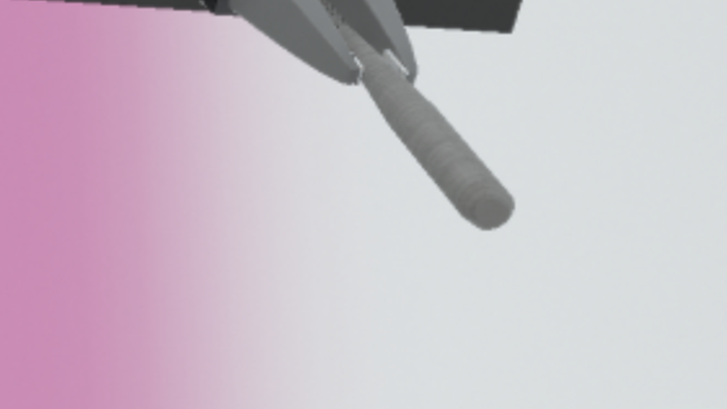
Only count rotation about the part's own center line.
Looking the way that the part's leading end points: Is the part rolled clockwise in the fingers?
No
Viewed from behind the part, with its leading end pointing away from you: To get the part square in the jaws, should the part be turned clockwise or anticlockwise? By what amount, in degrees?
Clockwise, 29°
